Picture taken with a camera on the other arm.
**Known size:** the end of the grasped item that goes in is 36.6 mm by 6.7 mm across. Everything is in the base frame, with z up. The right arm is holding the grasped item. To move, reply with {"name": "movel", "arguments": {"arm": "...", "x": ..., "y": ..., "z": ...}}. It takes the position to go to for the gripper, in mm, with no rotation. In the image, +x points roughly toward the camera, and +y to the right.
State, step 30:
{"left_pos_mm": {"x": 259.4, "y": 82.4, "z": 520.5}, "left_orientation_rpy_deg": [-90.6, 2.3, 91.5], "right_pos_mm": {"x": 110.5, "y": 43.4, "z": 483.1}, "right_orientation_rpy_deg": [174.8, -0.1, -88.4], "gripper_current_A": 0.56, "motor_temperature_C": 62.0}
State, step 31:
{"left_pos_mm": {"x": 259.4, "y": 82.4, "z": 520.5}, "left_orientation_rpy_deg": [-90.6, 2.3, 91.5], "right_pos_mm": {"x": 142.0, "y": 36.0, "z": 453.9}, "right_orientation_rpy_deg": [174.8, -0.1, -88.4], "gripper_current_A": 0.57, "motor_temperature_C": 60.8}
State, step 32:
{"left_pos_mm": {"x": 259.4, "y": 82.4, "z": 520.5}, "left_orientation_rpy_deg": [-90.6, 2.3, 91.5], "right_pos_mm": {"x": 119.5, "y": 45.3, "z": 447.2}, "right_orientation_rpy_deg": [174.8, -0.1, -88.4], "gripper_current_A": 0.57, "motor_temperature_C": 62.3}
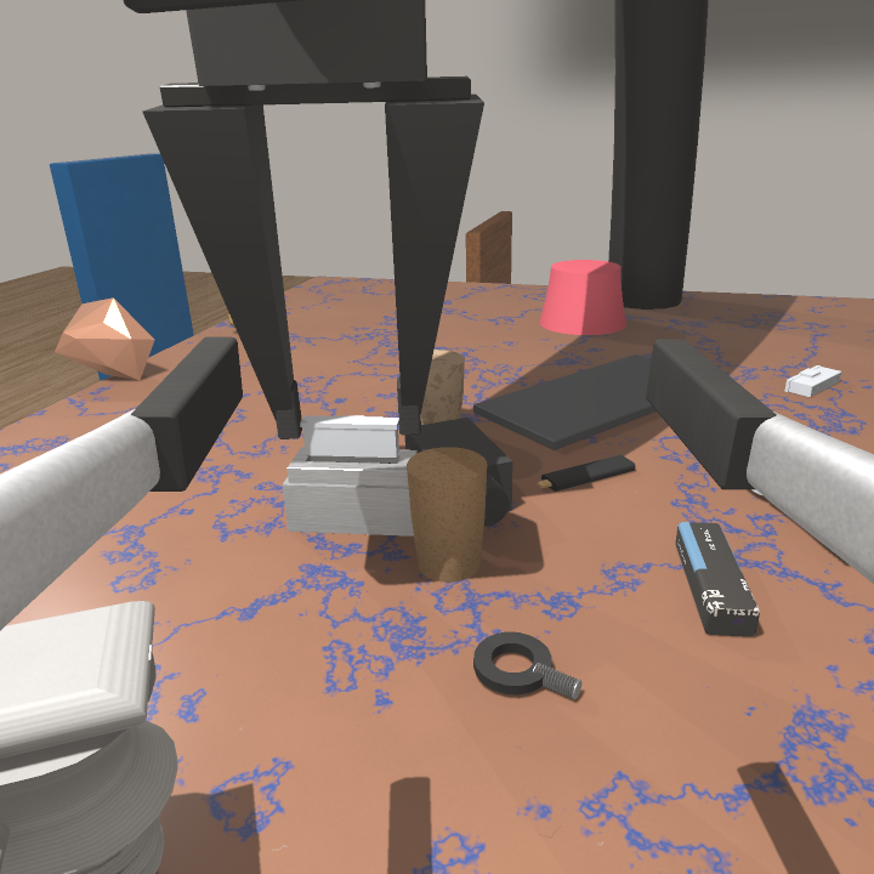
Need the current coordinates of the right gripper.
{"x": 119.5, "y": 45.3, "z": 447.2}

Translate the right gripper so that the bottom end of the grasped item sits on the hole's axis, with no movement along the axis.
{"name": "movel", "arguments": {"arm": "right", "x": 119.5, "y": 45.3, "z": 447.2}}
